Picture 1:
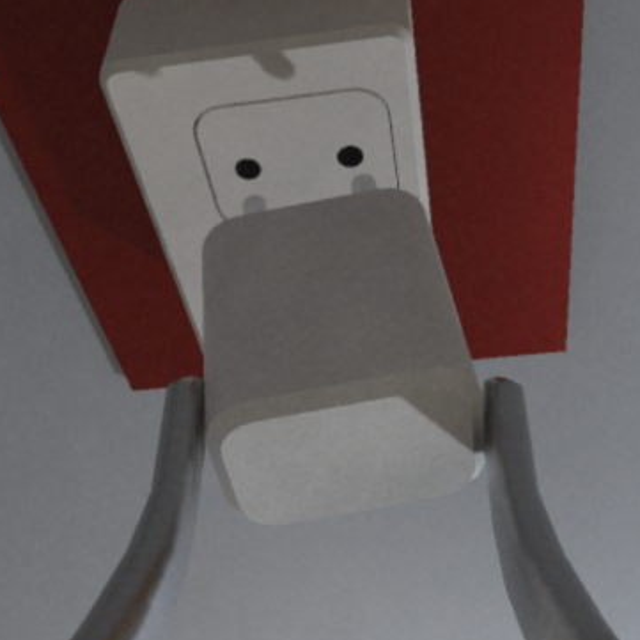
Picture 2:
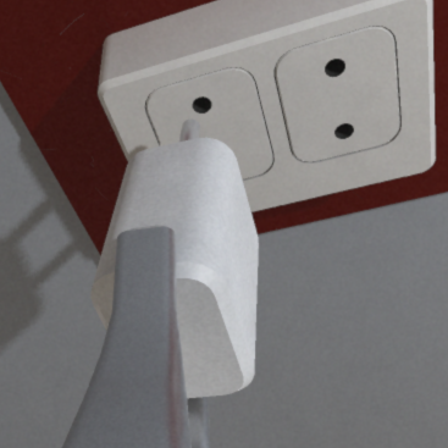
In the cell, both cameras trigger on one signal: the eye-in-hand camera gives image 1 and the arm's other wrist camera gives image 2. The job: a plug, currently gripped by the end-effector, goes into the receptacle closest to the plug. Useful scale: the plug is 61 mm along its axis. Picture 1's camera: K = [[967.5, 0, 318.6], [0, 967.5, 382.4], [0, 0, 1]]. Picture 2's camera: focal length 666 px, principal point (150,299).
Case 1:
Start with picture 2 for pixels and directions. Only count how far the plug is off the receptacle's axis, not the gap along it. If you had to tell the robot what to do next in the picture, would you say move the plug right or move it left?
I'd say move it right.
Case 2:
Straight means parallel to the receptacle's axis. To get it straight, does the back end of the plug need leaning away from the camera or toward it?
Away from the camera
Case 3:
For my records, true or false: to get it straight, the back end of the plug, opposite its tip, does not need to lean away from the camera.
False
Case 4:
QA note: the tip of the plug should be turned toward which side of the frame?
Left
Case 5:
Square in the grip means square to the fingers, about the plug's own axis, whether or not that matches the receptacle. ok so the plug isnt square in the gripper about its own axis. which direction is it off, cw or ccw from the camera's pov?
ccw
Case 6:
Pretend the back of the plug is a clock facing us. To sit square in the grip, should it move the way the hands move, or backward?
It should move the way the hands move, 8.2°.
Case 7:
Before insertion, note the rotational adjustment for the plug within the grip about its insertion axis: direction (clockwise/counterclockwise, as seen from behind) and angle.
Clockwise, 8.2°
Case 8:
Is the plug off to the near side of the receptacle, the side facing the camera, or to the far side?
near
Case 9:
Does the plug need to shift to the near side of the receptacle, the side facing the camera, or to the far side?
far
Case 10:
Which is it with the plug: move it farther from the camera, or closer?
Move it farther from the camera, 1.9 mm.
